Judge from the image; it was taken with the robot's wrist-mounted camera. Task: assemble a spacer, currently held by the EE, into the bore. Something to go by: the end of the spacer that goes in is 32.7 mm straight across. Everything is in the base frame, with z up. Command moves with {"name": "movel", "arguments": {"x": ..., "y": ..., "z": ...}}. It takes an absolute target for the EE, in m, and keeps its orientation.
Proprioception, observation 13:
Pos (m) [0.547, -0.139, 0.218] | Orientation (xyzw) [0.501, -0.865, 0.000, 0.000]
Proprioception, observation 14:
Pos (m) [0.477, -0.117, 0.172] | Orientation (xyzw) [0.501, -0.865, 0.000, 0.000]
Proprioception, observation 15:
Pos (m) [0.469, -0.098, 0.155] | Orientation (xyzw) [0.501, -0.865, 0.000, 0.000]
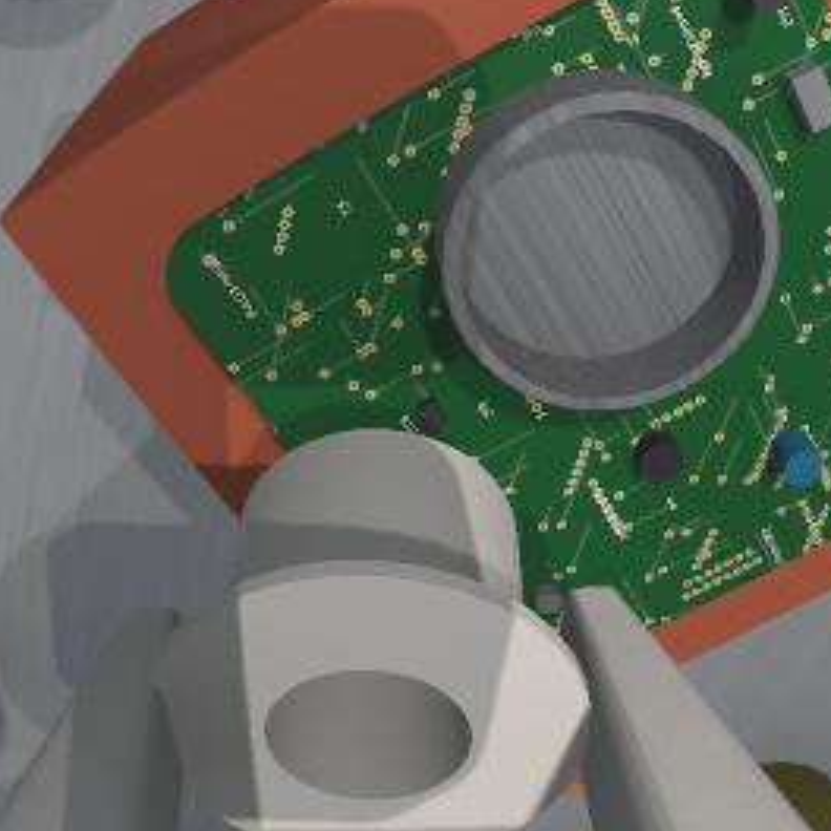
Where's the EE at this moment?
[0.469, -0.098, 0.155]
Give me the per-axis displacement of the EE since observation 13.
[-0.078, 0.041, -0.063]
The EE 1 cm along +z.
{"name": "movel", "arguments": {"x": 0.469, "y": -0.098, "z": 0.165}}
